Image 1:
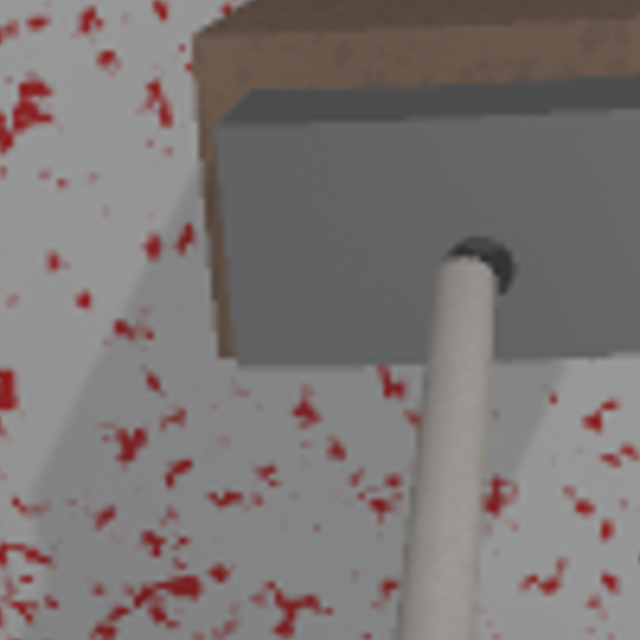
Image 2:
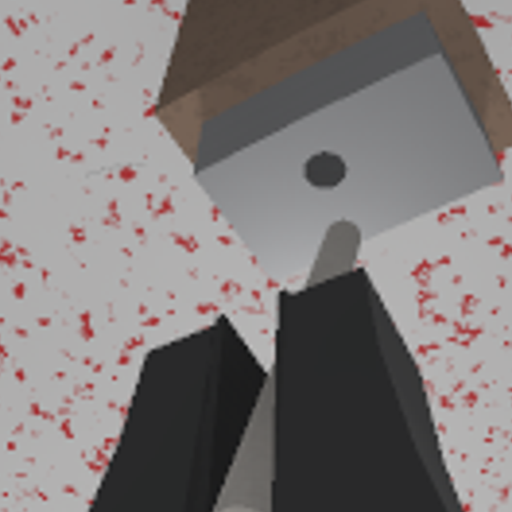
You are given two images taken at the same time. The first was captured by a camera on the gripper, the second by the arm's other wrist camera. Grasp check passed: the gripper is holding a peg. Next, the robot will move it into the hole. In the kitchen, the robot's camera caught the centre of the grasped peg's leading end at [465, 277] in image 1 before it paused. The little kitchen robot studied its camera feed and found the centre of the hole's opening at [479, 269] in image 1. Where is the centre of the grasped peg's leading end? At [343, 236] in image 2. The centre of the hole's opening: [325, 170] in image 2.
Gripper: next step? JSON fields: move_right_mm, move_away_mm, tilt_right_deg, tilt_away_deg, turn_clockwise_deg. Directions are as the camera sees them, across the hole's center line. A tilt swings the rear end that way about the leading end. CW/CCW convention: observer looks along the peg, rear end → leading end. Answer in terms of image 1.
{"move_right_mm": 1.0, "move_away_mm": 3.1, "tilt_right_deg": -1, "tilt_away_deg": -20, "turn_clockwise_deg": 0}
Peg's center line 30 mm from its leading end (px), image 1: [439, 588]
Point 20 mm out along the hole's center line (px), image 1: [470, 355]
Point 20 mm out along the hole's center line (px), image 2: [330, 256]
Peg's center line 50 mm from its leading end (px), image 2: [281, 422]
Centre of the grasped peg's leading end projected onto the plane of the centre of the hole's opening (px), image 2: [339, 186]
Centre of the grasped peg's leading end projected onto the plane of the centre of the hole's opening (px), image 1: [471, 232]
